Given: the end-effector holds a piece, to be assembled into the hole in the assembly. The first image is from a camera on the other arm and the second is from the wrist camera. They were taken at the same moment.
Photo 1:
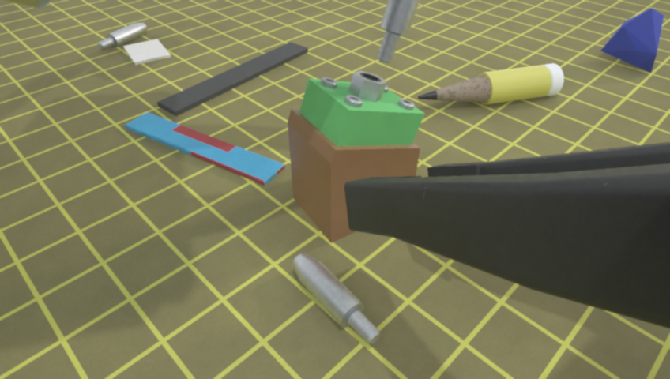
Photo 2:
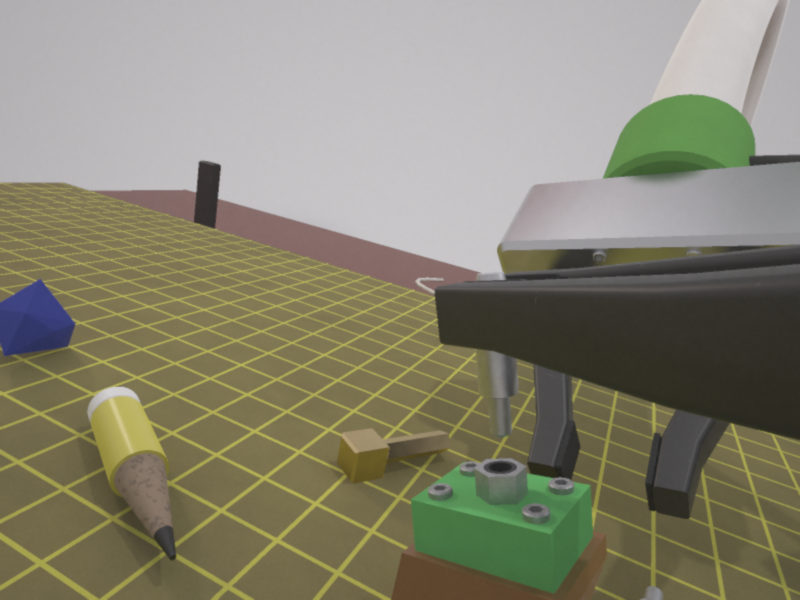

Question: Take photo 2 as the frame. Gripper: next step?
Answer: Move the piece 0.9 mm to the left and 3.1 mm nearer to the camera. Then slide it straight in.
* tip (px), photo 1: (383, 61)
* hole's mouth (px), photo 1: (370, 77)
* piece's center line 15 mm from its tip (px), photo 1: (398, 18)
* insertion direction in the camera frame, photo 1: [-0.28, 0.83, 0.47]
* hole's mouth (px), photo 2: (500, 467)
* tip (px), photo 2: (501, 434)
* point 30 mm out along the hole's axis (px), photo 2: (491, 349)
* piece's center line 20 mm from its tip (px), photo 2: (496, 357)
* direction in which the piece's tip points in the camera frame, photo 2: [0.08, 0.99, 0.10]
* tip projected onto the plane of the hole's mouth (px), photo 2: (503, 462)
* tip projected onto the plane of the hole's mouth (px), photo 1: (377, 80)
